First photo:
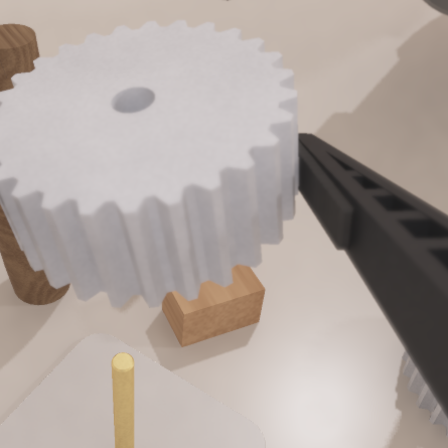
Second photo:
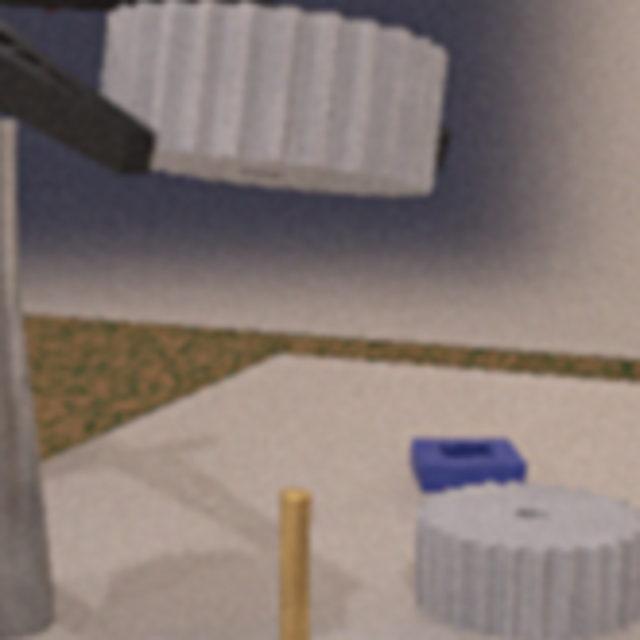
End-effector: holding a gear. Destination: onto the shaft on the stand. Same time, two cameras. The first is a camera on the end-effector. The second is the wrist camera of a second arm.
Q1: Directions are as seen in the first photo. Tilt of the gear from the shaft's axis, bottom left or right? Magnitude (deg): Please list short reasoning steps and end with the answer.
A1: Bottom at (153,191)
20 mm back along its center line: (134,106)
If it were straight, that would be at (155,101)
The difference has a component of 21.2 px left
At about 5.9 px/mm, that's 21.2 / 5.9 = 3.6 mm
Its back end leans asin(3.6 / 20) = 10° that way, so its bottom points right
Answer: 10 deg right
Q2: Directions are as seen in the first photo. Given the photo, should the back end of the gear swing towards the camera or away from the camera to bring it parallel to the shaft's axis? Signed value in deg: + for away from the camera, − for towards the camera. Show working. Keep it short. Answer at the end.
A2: If it were straight, the gear would be seen about 50° from end-on
It's seen about 48° from end-on
Its back end leans 50 - 48 = 2° towards the camera, so its bottom points away from the camera
Answer: +2
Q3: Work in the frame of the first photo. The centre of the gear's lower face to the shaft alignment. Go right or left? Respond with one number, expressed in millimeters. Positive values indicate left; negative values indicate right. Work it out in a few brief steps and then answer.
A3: Bottom at (153,191), shaft at (122,361)
Gap along the axis ≈ 54.3 mm
Pushed straight on, it lands at (149,361)
Its miss has a component of 27.2 px right
Scale that way ≈ 4.1 px/mm
Offset = 27.2 / 4.1 = 6.6 mm
Answer: +6.6
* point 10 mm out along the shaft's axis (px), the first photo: (122,335)
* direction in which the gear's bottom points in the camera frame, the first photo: [0.17, 0.74, 0.65]
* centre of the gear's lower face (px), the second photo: (262,173)
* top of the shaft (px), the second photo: (295,491)
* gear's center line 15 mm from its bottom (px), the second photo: (273,79)
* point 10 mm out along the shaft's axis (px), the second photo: (295,435)
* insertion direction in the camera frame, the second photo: [0.00, 0.98, 0.22]
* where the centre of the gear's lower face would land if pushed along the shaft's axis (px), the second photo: (263,498)
